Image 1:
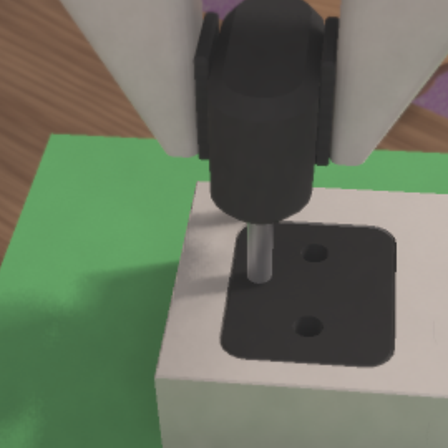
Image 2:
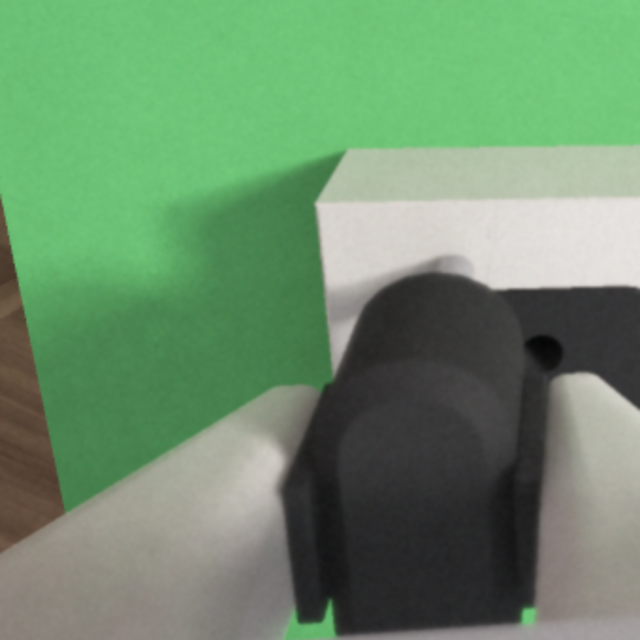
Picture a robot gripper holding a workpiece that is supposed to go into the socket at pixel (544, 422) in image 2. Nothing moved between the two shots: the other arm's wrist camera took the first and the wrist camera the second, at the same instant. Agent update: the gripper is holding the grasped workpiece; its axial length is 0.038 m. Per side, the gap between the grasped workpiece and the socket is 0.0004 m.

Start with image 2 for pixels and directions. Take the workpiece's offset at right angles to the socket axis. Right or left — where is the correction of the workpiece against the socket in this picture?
Right

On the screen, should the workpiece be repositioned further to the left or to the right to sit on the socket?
It should be repositioned further to the right.

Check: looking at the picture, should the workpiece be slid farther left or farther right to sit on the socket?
Farther right

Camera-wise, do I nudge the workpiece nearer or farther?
farther

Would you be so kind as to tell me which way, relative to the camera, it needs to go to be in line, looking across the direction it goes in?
Away from the camera

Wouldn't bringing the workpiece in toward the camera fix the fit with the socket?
No
